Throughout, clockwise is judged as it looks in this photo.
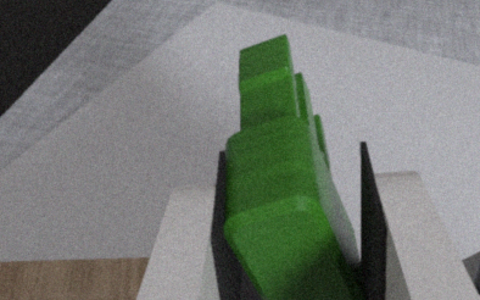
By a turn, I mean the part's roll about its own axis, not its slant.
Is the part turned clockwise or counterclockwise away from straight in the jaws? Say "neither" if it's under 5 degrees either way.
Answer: counterclockwise
